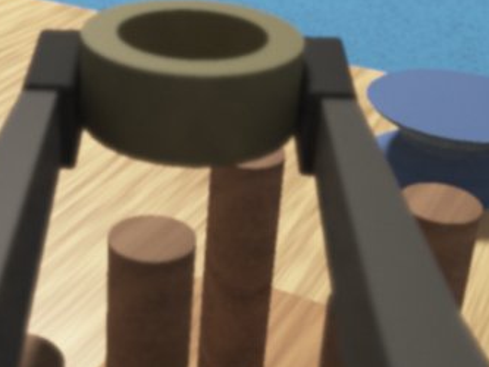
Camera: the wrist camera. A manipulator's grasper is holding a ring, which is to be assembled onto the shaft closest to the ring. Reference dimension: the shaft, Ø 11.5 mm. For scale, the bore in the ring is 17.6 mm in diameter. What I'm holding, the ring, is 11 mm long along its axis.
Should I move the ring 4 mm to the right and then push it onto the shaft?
Not yet. That move goes the wrong way. Shift the ring 4 mm to the left. Then push it straight on.
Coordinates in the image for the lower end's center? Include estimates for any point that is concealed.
(188, 120)
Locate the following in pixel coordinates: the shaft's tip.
(152, 237)
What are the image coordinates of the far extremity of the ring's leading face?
(188, 79)
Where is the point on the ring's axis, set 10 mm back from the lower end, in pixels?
(192, 41)
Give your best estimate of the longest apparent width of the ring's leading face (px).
214 px
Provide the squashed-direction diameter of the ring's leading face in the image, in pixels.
90 px
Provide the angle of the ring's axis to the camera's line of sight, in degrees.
65°
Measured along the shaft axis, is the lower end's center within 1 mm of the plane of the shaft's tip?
No
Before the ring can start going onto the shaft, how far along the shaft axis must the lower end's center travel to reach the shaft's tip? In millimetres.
17 mm
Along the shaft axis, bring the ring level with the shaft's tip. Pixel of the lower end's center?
(181, 244)
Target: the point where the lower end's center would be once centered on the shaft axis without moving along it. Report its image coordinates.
(157, 113)
